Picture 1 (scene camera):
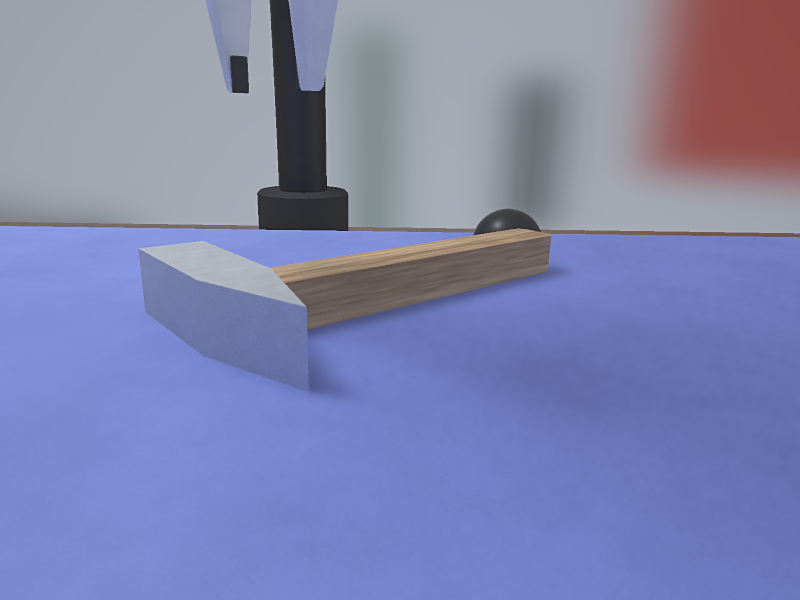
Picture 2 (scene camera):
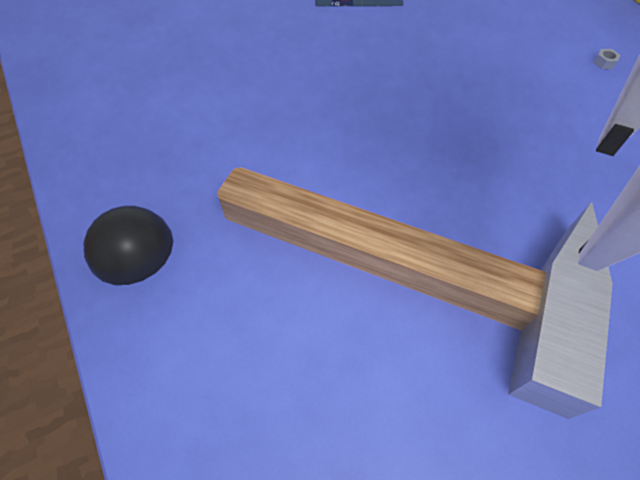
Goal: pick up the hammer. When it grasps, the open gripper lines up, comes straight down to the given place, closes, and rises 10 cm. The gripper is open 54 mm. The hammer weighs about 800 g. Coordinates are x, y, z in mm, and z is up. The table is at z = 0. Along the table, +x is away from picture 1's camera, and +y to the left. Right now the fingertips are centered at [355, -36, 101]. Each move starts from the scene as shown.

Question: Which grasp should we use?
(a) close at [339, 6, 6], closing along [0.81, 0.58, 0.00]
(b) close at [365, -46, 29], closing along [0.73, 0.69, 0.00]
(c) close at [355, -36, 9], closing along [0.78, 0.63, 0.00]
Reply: (c)

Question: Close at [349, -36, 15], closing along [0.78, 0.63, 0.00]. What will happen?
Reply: It's held firmly, and lifts cleanly.
